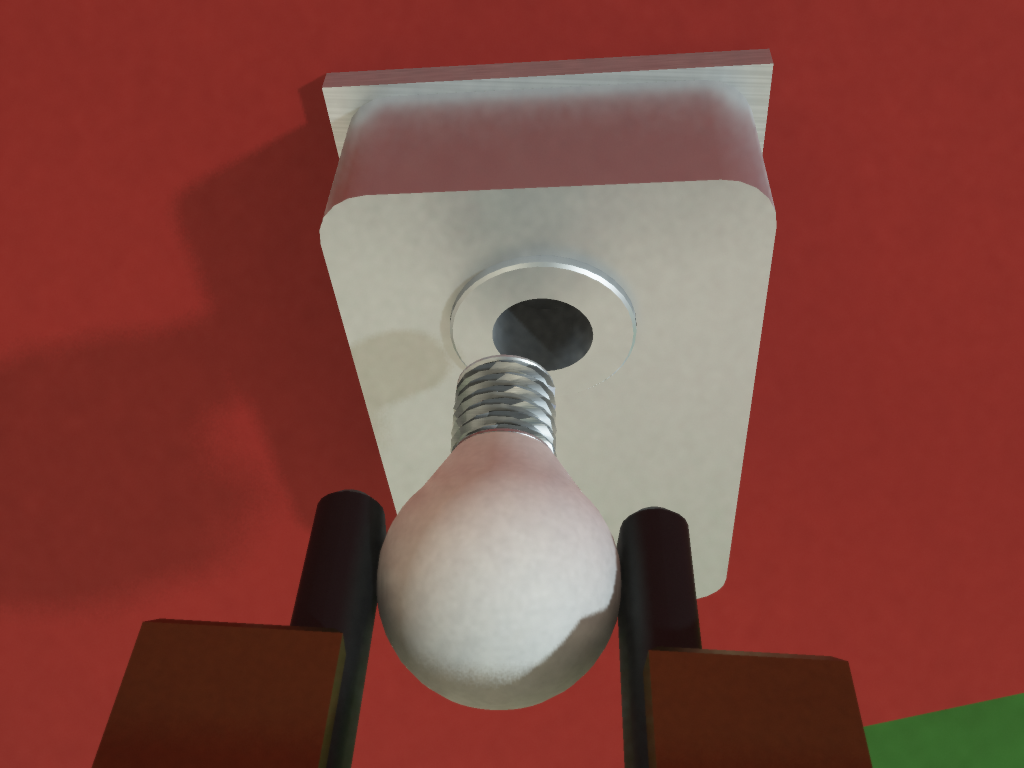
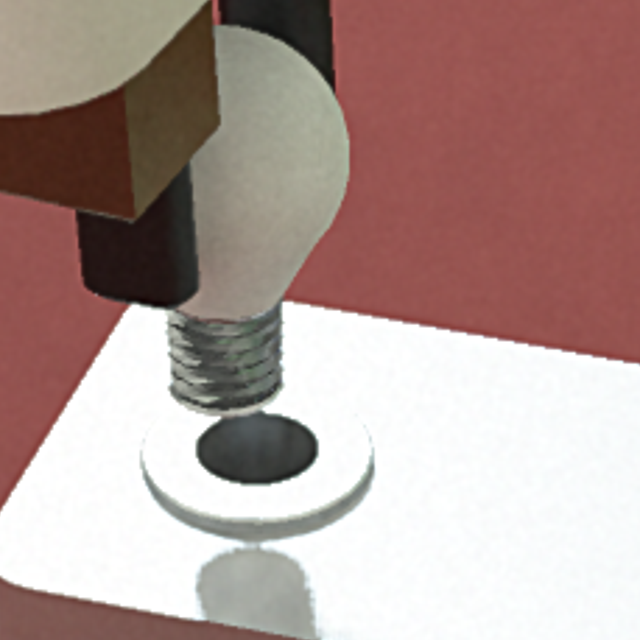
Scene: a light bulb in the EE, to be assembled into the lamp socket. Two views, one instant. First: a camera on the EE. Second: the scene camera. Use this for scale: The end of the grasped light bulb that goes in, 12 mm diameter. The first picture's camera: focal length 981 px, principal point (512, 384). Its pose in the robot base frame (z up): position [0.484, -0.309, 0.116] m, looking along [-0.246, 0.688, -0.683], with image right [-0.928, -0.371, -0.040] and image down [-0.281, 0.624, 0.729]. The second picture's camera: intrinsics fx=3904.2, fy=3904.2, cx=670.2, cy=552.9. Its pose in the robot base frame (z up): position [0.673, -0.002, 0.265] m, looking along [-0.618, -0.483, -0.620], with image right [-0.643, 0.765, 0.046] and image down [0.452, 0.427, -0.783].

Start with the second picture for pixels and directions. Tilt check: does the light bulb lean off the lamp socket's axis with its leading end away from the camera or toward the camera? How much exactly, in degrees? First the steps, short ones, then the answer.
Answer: Leading end at (225, 386)
30 mm back along its center line: (220, 124)
If it were straight, that would be at (217, 127)
The difference has a component of 3.3 px away from the camera
At about 5.7 px/mm, that's 3.3 / 5.7 = 0.6 mm
Its back end leans asin(0.6 / 30) = 1° that way, so its leading end points toward the camera
=> Toward, 1°

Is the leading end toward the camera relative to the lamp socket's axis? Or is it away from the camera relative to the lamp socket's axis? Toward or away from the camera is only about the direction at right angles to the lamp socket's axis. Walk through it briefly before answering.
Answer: The second picture: leading end at (225, 386), lamp socket at (257, 448)
The first picture: leading end at (505, 387), lamp socket at (542, 336)
Let g be the gap along the axis, d the offset away from the second picture's camera, and s the offset to the right in the second picture
s ≈ -3.0 mm
In the second picture it looks 6.2 mm out along the axis: 0.8 g + 0.6 d = 6.2
In the first picture it looks -4.2 mm across the axis (right is positive): 0.91 d + 0.41 s = -4.2
Solving: g = 10.2 mm, d = -3.3 mm
=> Toward

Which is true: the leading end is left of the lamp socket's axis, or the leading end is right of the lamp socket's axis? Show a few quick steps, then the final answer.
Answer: Leading end at (225, 386), lamp socket at (257, 448)
Gap along the axis ≈ 10.2 mm
Pushed straight in, it lands at (228, 469)
Its miss has a component of 29.8 px left
Scale that way ≈ 9.99 px/mm
Offset = 29.8 / 9.99 = 3.0 mm
=> Left

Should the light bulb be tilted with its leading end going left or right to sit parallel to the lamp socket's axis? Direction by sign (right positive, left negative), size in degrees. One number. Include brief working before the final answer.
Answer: Leading end at (225, 386)
30 mm back along its center line: (220, 124)
If it were straight, that would be at (217, 127)
The difference has a component of 2.6 px right
At about 10.7 px/mm, that's 2.6 / 10.7 = 0.2 mm
Its back end leans asin(0.2 / 30) = 0° that way
=> 0

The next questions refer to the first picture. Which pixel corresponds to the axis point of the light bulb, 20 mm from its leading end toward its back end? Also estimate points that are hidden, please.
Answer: (500, 527)

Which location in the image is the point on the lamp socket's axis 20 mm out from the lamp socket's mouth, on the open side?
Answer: (539, 459)

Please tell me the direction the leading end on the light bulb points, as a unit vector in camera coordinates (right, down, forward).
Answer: [0.02, -0.73, 0.68]

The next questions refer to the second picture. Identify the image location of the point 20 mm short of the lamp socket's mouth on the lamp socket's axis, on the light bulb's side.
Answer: (253, 285)

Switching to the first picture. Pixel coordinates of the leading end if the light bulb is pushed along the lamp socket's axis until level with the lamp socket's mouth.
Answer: (509, 327)

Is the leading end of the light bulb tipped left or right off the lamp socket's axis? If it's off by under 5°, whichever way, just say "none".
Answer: none

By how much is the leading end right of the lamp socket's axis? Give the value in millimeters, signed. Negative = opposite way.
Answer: -4.3

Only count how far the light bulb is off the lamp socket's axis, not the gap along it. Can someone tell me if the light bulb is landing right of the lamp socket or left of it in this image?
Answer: It's landing left of it.
